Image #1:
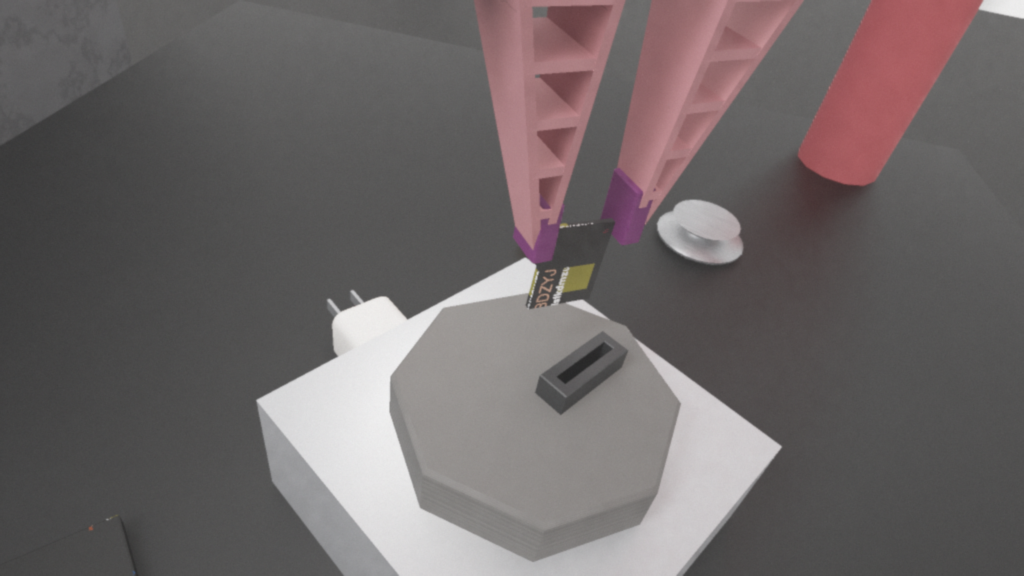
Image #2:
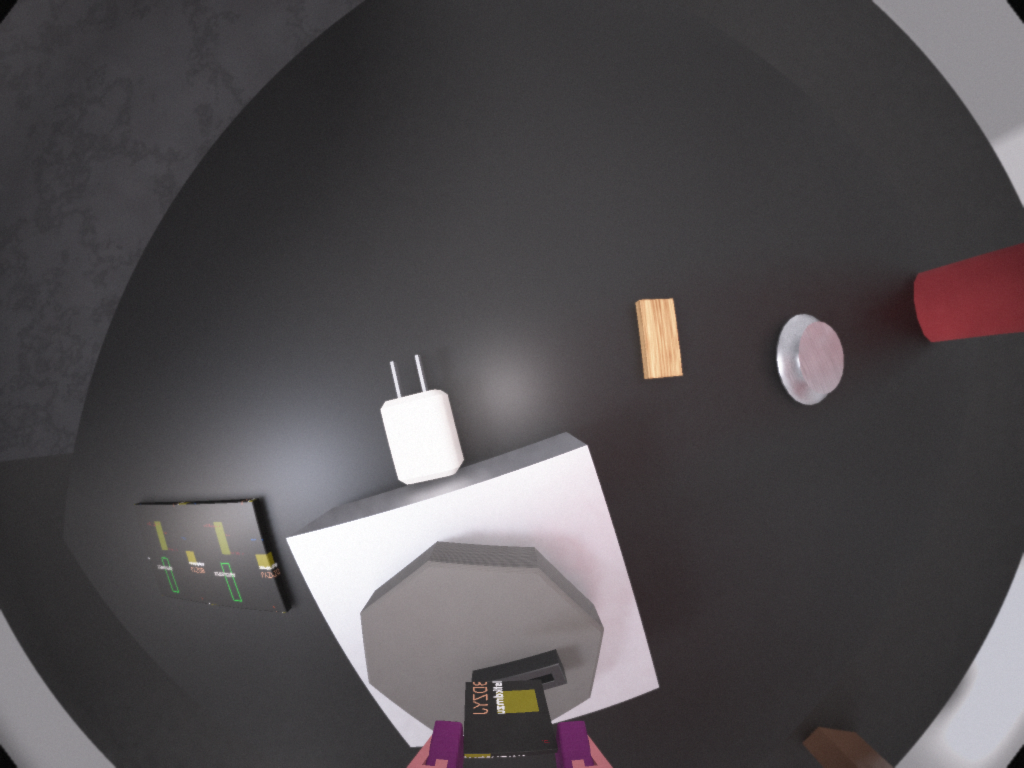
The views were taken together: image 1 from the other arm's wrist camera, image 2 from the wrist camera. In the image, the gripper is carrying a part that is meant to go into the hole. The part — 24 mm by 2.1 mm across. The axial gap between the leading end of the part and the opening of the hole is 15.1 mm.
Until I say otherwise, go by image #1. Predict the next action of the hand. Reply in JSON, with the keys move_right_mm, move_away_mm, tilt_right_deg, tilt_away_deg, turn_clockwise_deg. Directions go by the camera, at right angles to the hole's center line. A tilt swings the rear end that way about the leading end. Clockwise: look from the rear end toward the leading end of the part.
{"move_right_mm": 14.6, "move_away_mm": -8.0, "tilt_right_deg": -2, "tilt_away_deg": -4, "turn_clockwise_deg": -19}
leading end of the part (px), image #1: (557, 302)
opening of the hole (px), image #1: (585, 361)
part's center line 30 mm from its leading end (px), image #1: (580, 228)
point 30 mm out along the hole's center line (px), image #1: (607, 297)
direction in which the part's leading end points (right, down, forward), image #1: [-0.19, 0.77, 0.61]
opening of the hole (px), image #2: (519, 686)
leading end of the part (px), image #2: (503, 683)
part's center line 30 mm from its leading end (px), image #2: (510, 749)
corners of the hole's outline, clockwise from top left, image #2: (484, 690), (551, 673), (554, 680), (488, 697)
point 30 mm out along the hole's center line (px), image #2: (522, 744)
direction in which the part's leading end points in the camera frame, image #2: [-0.08, 0.05, 1.00]
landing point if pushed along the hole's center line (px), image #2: (503, 656)
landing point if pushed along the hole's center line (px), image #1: (549, 333)
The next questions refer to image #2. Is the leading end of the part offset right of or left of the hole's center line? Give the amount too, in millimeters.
left, 5.4 mm
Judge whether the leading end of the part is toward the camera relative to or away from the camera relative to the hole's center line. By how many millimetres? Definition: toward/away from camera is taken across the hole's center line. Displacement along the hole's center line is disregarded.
toward, 15.8 mm
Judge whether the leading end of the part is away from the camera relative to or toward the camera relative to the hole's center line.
toward
